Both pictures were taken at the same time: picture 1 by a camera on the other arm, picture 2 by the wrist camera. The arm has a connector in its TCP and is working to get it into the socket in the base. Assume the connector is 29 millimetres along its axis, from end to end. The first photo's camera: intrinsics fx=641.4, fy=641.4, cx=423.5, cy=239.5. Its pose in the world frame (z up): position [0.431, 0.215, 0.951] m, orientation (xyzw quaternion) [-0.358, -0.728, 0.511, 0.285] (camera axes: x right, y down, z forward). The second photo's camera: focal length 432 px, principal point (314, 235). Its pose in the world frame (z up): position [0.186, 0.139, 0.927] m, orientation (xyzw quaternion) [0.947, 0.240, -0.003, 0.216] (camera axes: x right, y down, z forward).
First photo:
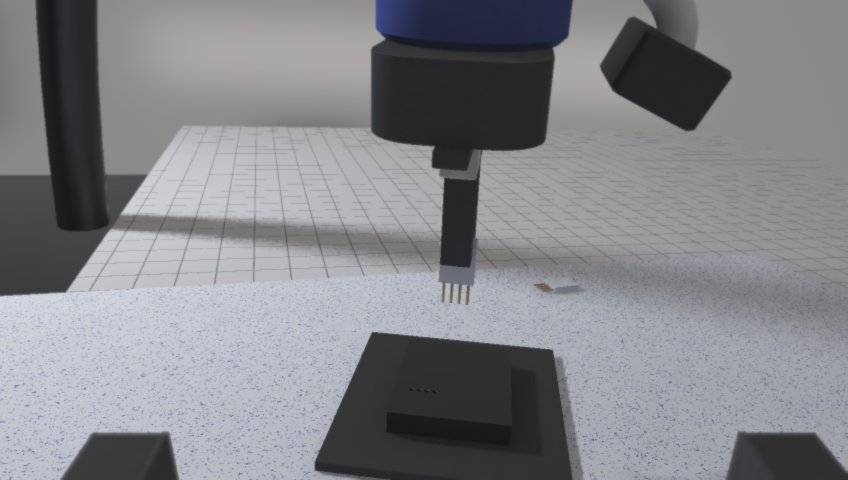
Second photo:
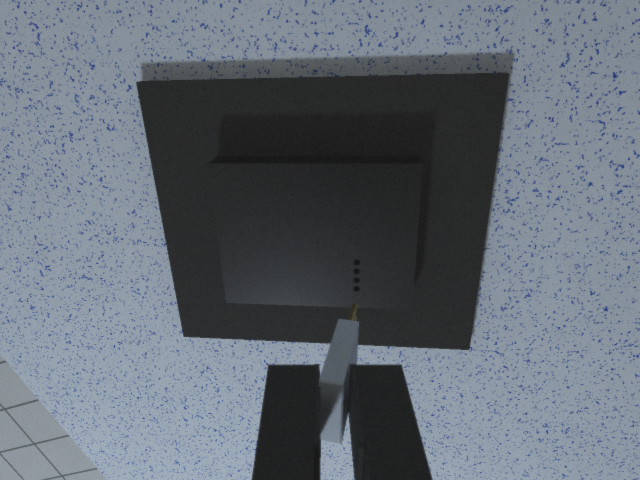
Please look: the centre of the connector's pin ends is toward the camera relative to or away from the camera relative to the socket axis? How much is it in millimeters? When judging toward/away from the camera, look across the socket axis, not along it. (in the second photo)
Toward, 11.6 mm
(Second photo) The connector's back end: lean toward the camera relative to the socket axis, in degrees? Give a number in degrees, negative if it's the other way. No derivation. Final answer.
0.1
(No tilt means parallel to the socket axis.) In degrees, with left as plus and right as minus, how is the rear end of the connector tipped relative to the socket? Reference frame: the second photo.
+7.1°
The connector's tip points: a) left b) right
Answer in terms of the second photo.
b
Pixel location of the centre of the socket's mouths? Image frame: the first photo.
(422, 390)
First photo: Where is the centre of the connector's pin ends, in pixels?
(454, 303)
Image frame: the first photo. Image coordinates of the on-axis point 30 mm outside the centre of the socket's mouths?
(426, 330)
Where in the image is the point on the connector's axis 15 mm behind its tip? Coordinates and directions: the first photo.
(457, 269)
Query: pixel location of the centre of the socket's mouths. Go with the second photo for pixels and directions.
(356, 275)
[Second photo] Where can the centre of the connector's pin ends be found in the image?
(353, 323)
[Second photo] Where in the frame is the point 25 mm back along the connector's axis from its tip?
(334, 399)
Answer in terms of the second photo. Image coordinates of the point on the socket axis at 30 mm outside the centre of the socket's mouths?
(354, 327)
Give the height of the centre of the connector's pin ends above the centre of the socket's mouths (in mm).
44.6 mm
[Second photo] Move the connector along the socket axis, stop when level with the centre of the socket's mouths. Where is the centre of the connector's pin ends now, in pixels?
(357, 245)
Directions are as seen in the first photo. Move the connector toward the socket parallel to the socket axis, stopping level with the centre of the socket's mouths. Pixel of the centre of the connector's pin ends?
(448, 393)
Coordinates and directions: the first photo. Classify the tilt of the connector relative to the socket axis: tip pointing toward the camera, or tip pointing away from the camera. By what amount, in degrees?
Toward, 7.1°
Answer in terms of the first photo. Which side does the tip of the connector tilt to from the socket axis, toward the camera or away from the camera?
Toward
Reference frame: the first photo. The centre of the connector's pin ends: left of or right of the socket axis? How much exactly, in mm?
Right, 11.6 mm
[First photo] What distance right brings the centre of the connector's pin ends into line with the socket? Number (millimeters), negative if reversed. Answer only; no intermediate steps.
-11.6
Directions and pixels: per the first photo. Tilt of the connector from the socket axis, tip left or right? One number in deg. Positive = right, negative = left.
-0.8
